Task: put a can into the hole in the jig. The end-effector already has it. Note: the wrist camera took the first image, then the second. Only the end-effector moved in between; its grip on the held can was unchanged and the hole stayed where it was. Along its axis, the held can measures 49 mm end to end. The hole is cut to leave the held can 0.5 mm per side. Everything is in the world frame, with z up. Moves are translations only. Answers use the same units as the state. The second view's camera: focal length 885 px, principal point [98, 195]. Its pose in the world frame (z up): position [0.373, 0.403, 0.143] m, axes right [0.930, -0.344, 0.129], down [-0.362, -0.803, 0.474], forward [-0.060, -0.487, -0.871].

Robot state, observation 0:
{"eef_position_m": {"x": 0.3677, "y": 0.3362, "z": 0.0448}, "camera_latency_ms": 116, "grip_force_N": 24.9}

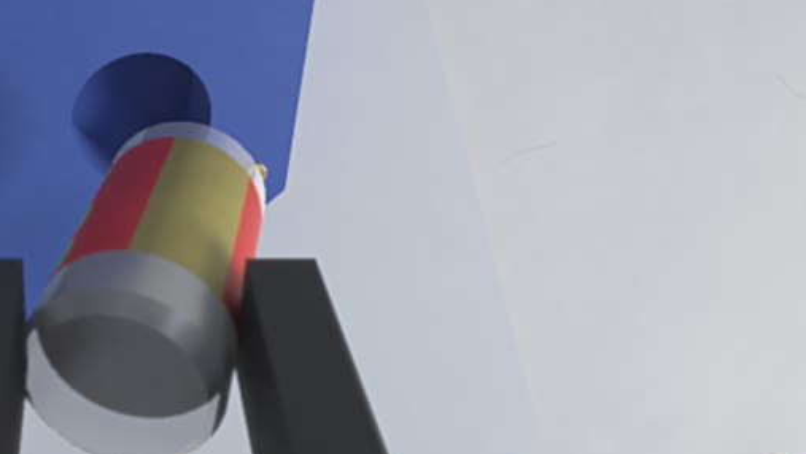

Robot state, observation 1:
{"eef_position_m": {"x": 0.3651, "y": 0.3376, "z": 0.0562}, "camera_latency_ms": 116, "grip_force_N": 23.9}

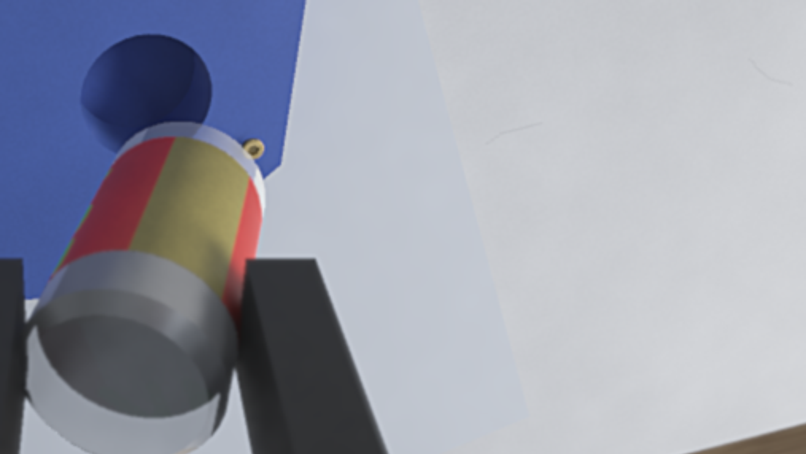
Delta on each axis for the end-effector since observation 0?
{"x": -0.0026, "y": 0.0014, "z": 0.0114}
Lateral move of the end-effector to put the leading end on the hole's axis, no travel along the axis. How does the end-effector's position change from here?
{"x": 0.0002, "y": 0.0012, "z": 0.0000}
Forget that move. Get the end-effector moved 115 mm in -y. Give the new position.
{"x": 0.3651, "y": 0.2226, "z": 0.0562}
